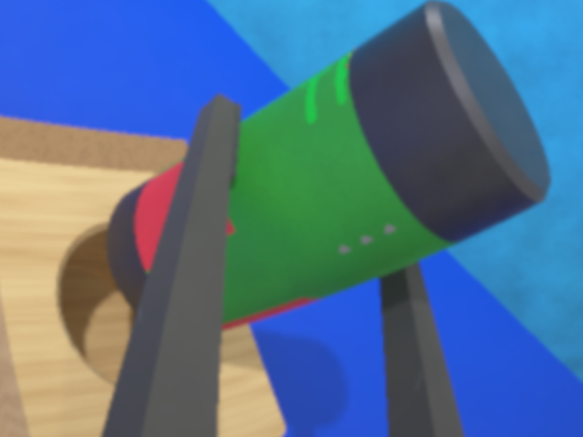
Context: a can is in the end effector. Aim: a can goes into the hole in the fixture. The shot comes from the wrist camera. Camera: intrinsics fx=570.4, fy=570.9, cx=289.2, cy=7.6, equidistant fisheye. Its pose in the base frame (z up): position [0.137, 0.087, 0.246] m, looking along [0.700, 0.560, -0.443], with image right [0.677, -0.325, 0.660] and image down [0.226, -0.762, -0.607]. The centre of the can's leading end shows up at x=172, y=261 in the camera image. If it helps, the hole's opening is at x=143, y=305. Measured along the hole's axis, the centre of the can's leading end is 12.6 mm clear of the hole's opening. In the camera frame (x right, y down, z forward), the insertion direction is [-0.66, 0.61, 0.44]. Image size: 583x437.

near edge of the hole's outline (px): x=76, y=342
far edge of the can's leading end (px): x=216, y=236
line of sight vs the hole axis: 34.1 degrees
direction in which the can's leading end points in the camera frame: [-0.74, 0.54, 0.40]
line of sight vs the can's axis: 43.0 degrees
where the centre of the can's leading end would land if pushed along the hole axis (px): x=151, y=273
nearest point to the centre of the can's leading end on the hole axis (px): x=164, y=294
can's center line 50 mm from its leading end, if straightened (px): x=280, y=193
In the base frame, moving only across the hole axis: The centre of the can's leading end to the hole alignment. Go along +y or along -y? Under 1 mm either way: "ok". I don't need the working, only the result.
-y
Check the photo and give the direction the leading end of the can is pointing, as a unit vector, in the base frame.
[-0.10, 0.05, -0.99]
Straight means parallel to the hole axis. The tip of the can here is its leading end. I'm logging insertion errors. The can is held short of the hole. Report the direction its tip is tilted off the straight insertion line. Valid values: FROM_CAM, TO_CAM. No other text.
TO_CAM
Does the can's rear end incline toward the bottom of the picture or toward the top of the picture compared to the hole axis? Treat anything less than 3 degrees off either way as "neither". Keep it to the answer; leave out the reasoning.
down
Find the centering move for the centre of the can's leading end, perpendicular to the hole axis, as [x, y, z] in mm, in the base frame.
[-6.1, -10.3, 0.0]
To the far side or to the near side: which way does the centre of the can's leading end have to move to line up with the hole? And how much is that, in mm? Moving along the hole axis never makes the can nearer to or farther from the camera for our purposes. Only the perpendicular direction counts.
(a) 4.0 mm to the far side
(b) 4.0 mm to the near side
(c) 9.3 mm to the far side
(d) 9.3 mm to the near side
d
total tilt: 6.4 degrees
